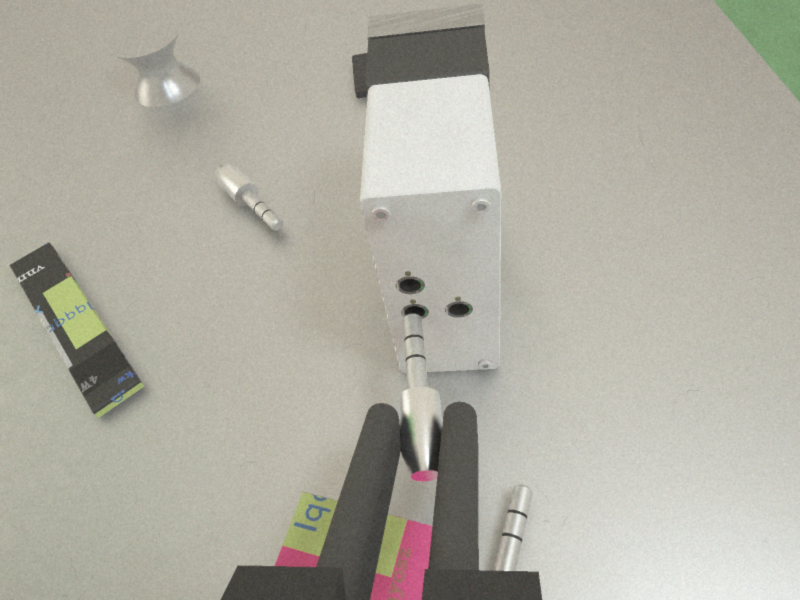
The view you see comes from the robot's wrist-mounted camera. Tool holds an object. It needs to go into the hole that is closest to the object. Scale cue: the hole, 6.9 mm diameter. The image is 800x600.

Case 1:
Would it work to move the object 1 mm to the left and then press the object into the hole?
No. That move goes the wrong way. Swing the object's tail end 4° to the left, pivoting on its leading end. Shift the object 1 mm to the right. Then slide it straight in.
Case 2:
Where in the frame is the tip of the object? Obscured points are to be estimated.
(412, 317)
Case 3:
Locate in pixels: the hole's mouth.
(415, 312)
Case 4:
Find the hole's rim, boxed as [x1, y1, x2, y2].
[404, 306, 425, 318]
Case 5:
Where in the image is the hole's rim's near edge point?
(415, 306)
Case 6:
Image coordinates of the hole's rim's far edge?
(415, 318)
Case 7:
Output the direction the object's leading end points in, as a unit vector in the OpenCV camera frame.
[-0.05, -0.80, 0.60]
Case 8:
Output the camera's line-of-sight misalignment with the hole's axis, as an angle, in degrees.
55°
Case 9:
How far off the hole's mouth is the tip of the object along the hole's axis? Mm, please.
2 mm
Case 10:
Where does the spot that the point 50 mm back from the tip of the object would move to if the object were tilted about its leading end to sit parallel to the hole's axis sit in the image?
(411, 460)
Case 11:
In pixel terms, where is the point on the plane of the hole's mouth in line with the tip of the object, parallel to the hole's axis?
(412, 312)
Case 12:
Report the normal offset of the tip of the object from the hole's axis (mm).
1 mm
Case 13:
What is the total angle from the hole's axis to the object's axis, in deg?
4°
